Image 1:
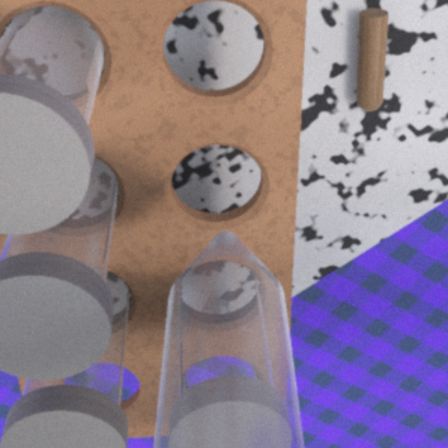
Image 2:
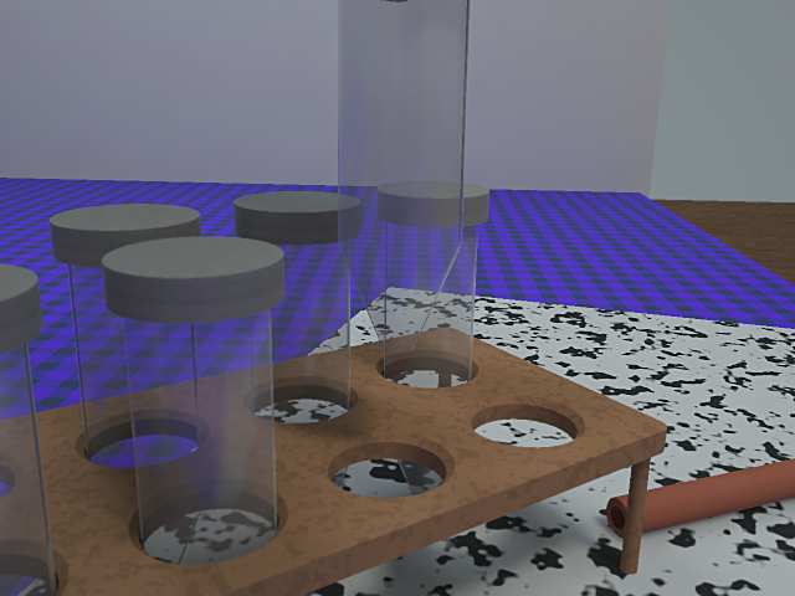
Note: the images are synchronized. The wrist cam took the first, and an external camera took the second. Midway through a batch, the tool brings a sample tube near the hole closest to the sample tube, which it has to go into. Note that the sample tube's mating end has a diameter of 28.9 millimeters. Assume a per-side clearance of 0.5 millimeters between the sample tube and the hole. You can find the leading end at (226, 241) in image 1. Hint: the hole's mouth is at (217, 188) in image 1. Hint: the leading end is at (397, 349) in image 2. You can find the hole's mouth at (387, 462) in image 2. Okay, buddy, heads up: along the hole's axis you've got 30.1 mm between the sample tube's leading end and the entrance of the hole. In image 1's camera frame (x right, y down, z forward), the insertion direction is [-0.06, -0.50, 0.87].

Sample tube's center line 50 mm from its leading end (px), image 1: (227, 378)
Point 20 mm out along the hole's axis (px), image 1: (220, 225)
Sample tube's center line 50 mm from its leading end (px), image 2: (401, 137)
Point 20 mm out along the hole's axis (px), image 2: (388, 388)
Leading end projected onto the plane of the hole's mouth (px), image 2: (395, 461)
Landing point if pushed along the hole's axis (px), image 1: (220, 183)

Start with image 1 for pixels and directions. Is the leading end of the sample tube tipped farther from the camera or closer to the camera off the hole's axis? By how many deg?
Farther, 2 degrees

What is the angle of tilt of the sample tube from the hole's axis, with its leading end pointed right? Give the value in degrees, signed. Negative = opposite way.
3

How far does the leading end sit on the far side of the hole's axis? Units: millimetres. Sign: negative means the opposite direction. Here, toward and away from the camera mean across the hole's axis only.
-2

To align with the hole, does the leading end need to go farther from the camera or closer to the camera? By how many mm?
Farther, 2 mm

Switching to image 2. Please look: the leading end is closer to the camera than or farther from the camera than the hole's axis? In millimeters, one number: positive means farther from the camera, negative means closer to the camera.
0

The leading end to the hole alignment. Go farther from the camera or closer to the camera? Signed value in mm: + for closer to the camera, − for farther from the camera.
0
